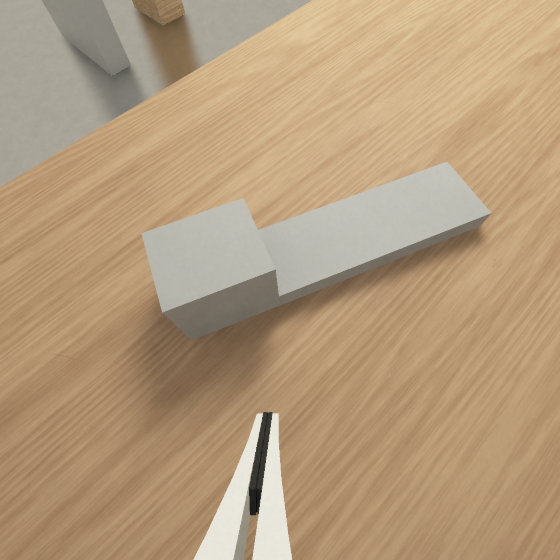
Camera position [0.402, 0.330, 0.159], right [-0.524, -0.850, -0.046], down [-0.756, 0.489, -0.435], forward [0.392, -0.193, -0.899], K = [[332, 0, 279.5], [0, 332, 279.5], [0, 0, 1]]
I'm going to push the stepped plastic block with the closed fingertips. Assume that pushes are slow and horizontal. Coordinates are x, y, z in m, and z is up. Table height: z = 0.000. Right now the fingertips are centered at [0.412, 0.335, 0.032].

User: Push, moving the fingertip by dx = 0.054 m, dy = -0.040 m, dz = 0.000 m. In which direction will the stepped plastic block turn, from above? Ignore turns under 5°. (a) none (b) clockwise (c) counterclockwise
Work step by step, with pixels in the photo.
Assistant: The push goes from [268, 421] to [283, 257].
In the photo, it goes mostly up.
The center of mass is at [287, 252]. Projected to the push's height, it's at [286, 232].
The push's line passes through the center of mass.
Pushing up, through the center of mass, slides it with almost no turn.
Answer: a

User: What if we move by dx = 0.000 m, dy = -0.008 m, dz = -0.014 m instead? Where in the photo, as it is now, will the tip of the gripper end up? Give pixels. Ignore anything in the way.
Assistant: [288, 411]

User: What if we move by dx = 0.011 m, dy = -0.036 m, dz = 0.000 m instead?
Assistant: [334, 341]

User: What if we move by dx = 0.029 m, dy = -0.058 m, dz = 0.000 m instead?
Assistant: [350, 279]

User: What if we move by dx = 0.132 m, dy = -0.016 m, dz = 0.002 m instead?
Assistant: [162, 166]
